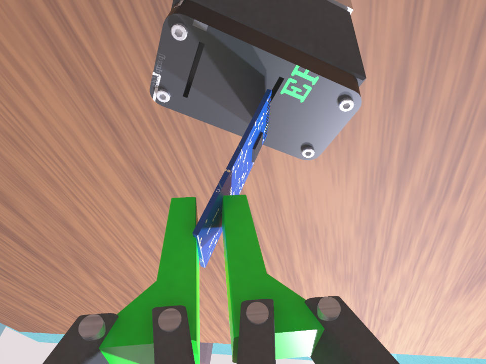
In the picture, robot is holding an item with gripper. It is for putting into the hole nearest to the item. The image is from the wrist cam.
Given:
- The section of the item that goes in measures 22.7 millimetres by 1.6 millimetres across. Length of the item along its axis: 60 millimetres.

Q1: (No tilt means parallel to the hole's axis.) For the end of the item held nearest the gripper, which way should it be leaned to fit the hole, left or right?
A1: right
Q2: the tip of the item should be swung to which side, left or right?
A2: left
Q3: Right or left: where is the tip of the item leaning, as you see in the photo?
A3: right
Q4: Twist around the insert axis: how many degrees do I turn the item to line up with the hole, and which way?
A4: 19.7°, clockwise
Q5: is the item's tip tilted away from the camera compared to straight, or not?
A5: no
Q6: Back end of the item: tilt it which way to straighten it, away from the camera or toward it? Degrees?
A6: Toward the camera, 6.5°
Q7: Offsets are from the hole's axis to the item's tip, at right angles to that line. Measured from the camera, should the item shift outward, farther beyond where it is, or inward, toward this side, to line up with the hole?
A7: Inward
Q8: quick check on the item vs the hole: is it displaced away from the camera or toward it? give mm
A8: away from the camera, 3.6 mm
